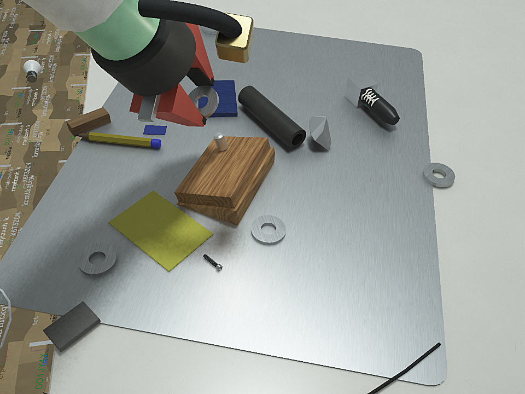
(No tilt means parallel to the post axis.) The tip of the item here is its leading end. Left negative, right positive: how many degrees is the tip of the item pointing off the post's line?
15°

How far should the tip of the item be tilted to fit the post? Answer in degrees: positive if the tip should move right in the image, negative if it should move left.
-15°

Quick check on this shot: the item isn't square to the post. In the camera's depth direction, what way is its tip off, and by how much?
Away from the camera, 29°

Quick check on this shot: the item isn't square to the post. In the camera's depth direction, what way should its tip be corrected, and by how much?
Toward the camera, 29°

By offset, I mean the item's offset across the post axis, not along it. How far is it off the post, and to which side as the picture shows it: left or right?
3.4 mm to the left

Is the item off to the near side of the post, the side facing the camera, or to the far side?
near
